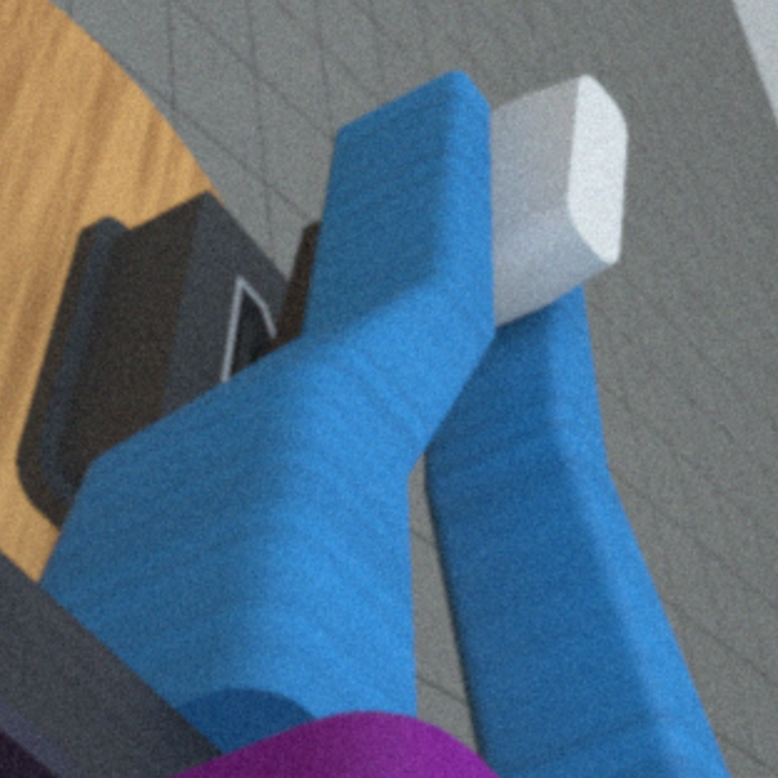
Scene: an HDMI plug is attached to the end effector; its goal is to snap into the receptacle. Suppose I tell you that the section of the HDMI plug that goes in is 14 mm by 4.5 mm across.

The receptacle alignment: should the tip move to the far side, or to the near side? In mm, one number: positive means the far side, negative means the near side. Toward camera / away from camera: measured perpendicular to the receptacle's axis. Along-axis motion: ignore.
1.9
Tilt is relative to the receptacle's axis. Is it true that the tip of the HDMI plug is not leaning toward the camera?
Yes
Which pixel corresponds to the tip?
[302, 305]
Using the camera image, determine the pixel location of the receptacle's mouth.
[250, 363]
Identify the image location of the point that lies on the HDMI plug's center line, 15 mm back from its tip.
[447, 237]
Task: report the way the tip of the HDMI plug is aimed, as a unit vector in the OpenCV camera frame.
[-0.79, 0.43, 0.44]
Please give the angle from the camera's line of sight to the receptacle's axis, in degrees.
63.0
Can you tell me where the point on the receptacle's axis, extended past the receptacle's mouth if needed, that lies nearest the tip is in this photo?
[323, 328]
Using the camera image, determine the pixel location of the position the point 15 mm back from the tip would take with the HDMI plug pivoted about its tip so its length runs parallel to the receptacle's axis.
[459, 229]
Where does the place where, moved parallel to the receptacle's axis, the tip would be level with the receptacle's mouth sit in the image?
[228, 341]
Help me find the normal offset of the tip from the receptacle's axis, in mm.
3.1
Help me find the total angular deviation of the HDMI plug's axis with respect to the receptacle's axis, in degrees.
10.3
